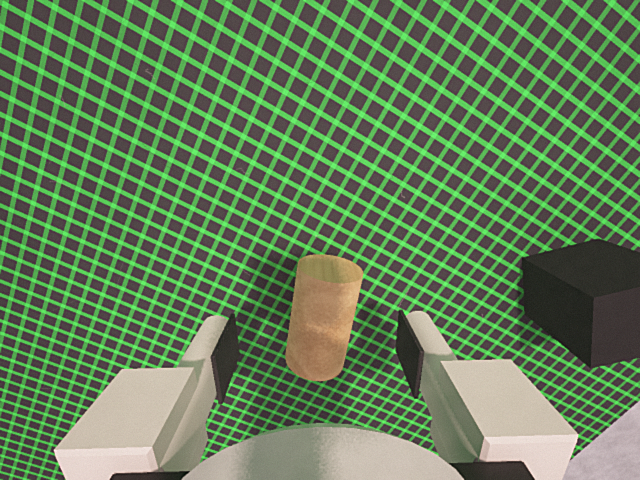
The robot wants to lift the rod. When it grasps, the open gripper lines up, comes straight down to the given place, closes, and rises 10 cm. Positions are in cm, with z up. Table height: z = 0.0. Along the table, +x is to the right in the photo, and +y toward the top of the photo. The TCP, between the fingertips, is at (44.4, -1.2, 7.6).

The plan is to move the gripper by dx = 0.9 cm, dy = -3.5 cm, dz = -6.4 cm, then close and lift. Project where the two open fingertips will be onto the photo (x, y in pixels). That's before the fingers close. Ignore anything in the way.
(278, 317) and (380, 315)

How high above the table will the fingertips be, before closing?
1.2 cm

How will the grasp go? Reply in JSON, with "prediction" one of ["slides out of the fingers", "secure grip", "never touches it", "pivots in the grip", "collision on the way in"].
{"prediction": "secure grip"}
